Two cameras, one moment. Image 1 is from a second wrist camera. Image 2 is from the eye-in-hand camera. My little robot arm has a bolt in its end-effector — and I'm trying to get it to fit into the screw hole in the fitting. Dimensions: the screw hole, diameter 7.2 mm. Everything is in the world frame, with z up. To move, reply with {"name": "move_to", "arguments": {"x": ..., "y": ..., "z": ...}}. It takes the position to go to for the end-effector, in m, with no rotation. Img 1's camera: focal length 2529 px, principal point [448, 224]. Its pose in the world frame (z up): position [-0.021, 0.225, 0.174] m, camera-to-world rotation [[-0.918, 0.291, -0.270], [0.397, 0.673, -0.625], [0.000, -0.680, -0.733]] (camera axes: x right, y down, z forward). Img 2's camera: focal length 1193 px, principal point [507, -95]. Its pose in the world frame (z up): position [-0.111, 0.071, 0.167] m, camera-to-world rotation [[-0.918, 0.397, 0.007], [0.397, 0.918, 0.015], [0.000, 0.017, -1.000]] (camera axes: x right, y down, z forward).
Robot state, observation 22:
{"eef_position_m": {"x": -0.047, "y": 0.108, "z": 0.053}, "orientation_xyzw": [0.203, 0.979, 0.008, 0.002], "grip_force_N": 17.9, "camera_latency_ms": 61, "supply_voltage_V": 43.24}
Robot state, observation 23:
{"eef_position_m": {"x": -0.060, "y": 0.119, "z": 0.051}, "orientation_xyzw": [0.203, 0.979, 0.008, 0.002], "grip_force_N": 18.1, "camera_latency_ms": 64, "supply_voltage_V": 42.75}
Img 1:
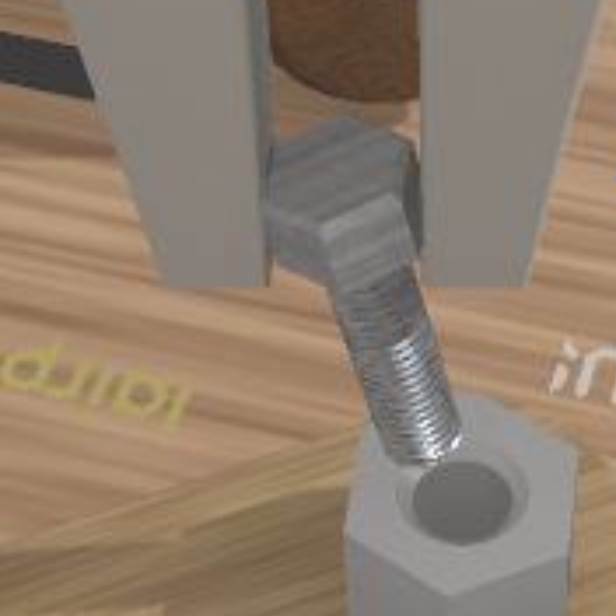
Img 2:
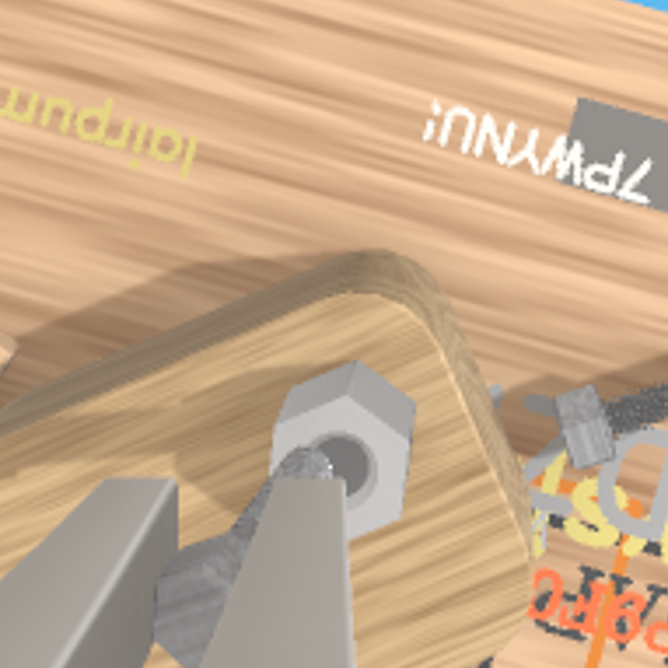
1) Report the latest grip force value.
18.1 N

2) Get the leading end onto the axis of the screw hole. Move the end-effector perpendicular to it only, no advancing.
{"name": "move_to", "arguments": {"x": -0.062, "y": 0.122, "z": 0.051}}

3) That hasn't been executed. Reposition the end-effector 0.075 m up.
{"name": "move_to", "arguments": {"x": -0.060, "y": 0.119, "z": 0.126}}
